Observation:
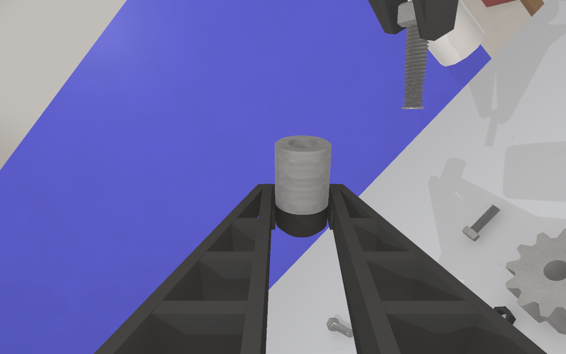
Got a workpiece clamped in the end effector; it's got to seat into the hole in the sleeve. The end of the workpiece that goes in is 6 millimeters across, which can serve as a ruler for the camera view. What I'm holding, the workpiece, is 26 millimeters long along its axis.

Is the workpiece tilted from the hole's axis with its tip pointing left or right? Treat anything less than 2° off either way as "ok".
right

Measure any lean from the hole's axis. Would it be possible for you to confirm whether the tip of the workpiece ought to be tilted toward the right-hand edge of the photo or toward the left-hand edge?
It ought to be tilted toward the left-hand edge.

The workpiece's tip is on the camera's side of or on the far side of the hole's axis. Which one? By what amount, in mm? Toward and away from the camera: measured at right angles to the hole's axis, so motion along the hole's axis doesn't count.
far side, 19.1 mm

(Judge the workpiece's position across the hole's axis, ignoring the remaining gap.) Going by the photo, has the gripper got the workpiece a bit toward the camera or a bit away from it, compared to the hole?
A bit away from the camera, 19.1 mm.

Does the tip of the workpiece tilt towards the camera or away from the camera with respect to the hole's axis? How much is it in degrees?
towards, 10°

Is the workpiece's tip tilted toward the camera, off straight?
Yes.
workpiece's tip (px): (412, 108)
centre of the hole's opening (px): (303, 143)
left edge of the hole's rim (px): (288, 142)
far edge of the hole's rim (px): (305, 138)
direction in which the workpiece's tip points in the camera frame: [0.02, 0.98, 0.22]
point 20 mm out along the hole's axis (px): (305, 56)
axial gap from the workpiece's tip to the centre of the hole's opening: 5.7 mm
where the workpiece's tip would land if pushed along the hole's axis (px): (409, 129)
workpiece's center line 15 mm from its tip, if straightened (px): (421, 50)
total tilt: 11°
